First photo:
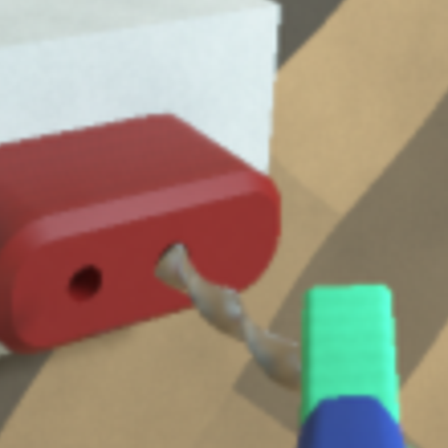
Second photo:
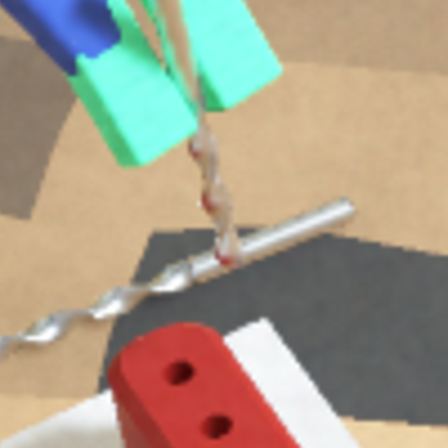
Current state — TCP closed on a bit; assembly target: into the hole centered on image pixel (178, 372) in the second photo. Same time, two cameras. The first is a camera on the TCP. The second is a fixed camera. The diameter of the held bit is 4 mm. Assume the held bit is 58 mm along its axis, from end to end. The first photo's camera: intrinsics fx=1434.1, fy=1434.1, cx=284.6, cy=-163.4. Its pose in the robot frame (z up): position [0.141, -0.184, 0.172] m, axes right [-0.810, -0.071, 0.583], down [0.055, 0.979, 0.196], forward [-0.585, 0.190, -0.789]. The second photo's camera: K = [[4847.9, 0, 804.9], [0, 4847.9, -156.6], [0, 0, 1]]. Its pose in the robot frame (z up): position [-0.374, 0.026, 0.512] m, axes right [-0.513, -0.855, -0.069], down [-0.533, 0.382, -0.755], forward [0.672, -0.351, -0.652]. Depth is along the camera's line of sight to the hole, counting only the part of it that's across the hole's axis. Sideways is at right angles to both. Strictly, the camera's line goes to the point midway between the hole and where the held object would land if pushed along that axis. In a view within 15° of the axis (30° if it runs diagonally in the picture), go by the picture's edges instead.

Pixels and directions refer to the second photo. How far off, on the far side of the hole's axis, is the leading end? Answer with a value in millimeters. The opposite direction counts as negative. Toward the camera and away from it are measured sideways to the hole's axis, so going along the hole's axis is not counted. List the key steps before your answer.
The second photo: leading end at [230, 261], hole at [178, 372]
The first photo: leading end at [168, 260], hole at [85, 284]
Let g be the gap along the axis, d the offset away from the second photo's camera, and s the offset to the right in the second photo
s ≈ 9.8 mm
In the second photo it looks 12.6 mm out along the axis: 0.7 g + 0.72 d - 0.01 s = 12.6
In the first photo it looks 4.8 mm out along the axis: 0.64 g - 0.66 d - 0.4 s = 4.8
Solving: g = 15.9 mm, d = 2.2 mm
Final answer: 2.2

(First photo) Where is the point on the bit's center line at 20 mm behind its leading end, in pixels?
[282, 359]

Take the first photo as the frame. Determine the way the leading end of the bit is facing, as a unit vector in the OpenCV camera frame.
[-0.59, -0.22, 0.78]

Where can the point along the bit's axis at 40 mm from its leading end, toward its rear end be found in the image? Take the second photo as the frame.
[177, 46]

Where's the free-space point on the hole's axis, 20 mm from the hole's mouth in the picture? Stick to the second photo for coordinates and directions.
[155, 268]

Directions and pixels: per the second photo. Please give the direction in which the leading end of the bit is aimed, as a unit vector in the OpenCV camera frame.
[0.09, 0.74, 0.67]

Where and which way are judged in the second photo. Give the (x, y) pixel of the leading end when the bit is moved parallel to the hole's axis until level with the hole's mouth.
[248, 344]

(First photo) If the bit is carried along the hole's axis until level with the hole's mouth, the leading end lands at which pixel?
[94, 199]

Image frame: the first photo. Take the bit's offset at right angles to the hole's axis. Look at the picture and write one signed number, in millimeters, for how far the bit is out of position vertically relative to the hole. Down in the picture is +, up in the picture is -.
-7.4 mm

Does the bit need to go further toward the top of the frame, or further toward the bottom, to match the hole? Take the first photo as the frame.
Further toward the bottom
